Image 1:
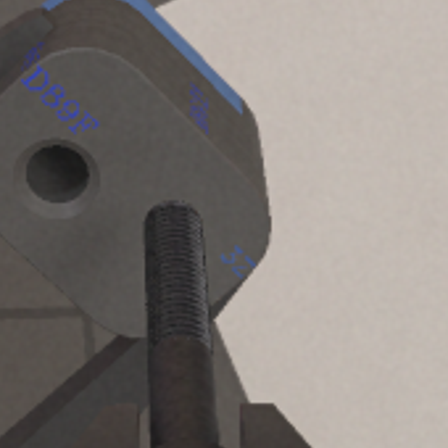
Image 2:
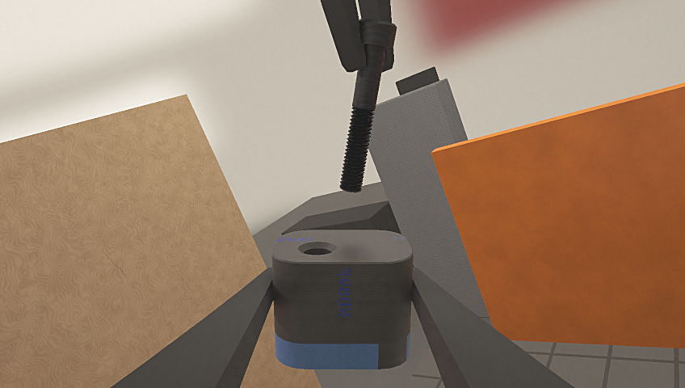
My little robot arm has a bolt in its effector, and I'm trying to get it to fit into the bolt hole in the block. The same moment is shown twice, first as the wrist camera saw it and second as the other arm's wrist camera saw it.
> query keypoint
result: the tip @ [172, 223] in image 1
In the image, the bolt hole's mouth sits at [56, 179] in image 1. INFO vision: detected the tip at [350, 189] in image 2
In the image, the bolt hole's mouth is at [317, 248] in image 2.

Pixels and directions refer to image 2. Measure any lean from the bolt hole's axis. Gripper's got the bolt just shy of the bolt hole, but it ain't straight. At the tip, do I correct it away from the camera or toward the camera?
Toward

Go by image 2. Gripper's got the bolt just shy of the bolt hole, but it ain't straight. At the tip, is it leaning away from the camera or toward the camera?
Away

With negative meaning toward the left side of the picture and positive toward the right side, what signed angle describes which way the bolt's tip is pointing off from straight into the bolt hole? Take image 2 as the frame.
-8.5°

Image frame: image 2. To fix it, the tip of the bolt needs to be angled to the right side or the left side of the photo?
It needs to be angled to the right side.

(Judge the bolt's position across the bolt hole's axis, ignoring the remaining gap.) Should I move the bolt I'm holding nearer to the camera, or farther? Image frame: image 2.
I should move it nearer.

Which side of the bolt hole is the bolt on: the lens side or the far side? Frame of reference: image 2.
the far side

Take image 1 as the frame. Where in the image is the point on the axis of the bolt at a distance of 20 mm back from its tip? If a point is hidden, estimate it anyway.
[180, 352]

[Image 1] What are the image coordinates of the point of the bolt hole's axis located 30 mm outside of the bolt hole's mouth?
[29, 313]

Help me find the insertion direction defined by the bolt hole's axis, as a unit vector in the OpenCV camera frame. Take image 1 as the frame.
[-0.01, -0.39, 0.92]

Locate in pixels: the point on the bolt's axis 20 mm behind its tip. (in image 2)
[362, 112]

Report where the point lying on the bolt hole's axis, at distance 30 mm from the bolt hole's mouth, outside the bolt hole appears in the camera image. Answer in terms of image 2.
[315, 124]

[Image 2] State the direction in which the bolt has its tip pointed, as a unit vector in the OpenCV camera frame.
[-0.15, 0.94, 0.30]

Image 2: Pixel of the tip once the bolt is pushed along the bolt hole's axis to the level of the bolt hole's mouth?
[350, 235]

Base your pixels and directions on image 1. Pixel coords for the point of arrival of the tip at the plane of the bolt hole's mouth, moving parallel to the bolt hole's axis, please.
[173, 173]
